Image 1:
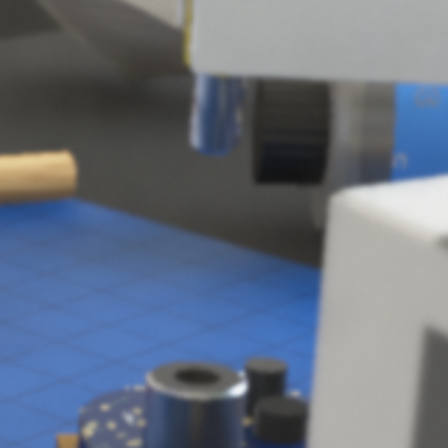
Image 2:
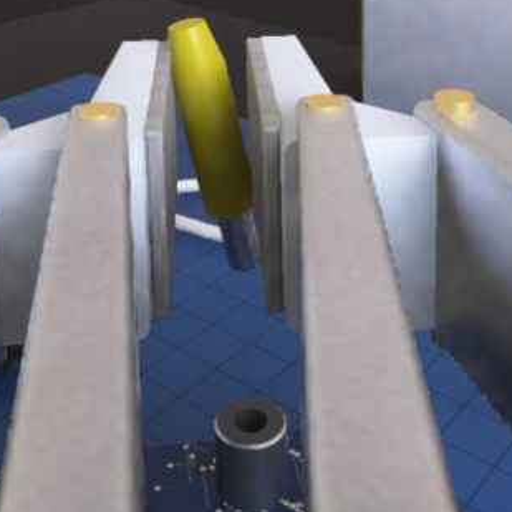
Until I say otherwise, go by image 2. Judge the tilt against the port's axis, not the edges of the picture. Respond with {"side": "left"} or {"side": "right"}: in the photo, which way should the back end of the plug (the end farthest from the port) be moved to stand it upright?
{"side": "right"}
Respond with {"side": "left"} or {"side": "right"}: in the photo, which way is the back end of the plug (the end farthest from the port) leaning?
{"side": "left"}
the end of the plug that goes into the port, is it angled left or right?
right
